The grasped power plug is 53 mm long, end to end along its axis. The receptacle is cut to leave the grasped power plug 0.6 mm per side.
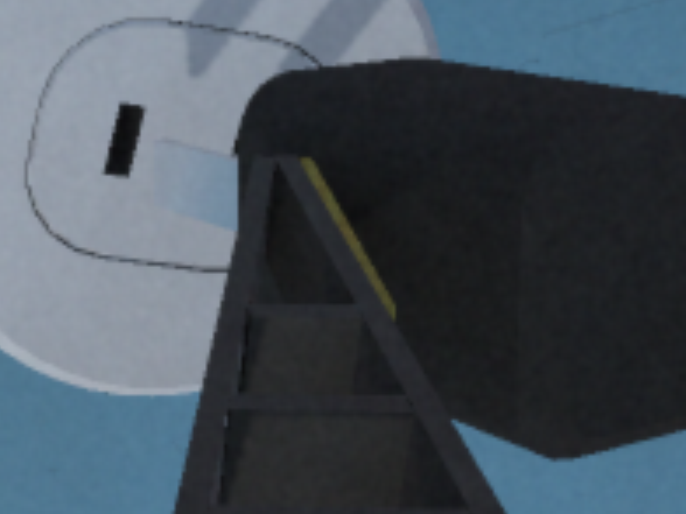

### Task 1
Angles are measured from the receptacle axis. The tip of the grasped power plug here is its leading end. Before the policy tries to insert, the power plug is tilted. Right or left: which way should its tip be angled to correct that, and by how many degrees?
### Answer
Right, 17 degrees
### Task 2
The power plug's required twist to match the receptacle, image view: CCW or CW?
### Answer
CW
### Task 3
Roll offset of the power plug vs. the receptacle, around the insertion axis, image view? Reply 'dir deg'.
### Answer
ccw 10
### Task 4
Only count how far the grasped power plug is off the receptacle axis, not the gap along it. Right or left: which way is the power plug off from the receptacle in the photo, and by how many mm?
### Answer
Right, 1.0 mm
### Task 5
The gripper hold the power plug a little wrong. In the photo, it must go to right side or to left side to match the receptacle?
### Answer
Left side
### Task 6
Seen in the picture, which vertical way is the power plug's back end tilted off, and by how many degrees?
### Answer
Up, 9°
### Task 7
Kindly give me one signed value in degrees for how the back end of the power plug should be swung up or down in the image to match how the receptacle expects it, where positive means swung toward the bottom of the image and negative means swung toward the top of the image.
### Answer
+9°
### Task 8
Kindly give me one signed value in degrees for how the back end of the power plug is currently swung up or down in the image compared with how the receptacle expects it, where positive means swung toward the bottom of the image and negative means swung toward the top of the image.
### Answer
-9°
